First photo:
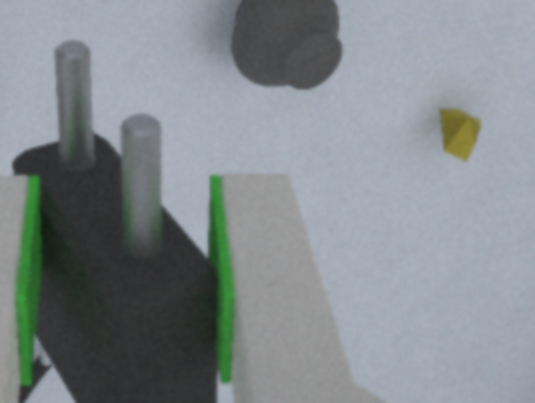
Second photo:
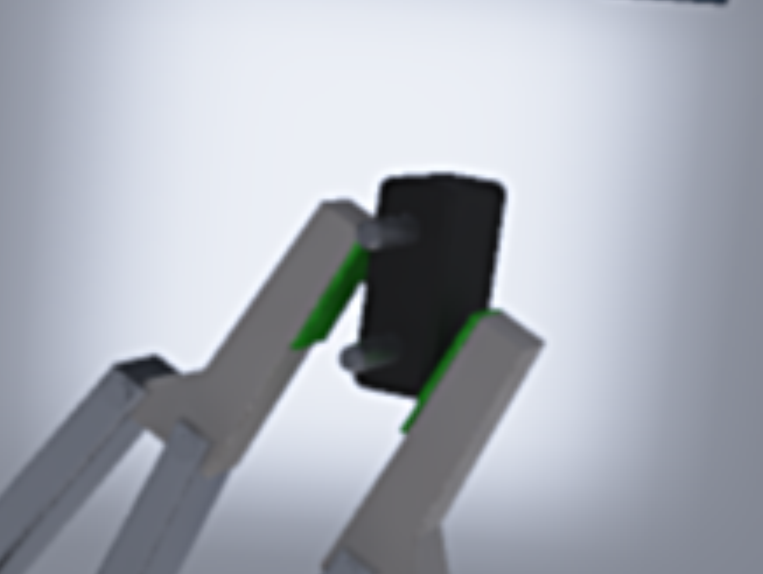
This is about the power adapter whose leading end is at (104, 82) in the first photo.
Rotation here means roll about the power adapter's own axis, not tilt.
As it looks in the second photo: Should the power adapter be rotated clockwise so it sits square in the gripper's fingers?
Yes

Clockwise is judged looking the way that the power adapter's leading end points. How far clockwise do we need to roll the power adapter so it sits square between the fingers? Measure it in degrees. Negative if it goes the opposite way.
-25
